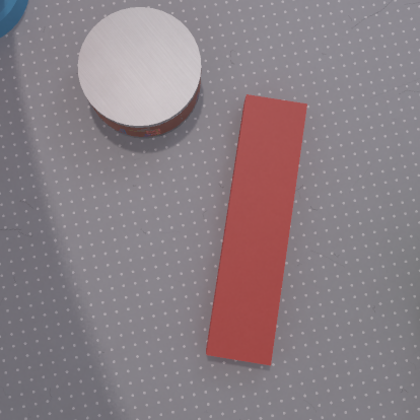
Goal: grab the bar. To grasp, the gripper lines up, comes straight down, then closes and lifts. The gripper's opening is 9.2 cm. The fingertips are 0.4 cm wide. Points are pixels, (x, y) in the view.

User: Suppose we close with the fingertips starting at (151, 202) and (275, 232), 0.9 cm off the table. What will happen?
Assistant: A finger hits the bar on the way in.
